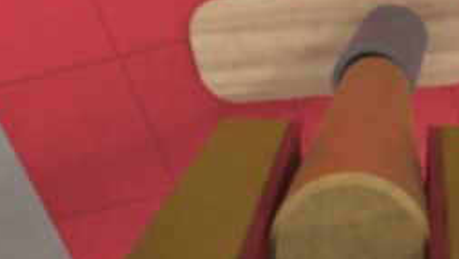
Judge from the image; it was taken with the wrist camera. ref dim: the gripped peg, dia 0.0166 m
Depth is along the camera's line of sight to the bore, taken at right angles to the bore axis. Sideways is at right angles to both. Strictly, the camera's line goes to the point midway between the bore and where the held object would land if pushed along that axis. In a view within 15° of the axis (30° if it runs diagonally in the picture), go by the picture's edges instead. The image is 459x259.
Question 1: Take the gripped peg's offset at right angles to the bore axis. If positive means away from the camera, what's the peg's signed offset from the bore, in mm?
-3.6 mm

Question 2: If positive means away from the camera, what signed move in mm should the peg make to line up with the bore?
+3.6 mm

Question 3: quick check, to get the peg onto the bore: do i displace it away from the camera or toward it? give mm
away from the camera, 3.6 mm

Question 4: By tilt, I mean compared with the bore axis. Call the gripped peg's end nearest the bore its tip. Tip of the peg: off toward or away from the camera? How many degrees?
Away, 14°

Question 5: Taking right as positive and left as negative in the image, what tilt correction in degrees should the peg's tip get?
2°

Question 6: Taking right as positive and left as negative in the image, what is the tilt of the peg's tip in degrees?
-2°

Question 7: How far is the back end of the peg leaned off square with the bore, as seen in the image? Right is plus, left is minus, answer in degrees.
2°

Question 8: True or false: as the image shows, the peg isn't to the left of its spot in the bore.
True

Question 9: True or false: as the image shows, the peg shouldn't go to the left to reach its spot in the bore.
False

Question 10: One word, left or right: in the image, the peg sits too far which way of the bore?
right
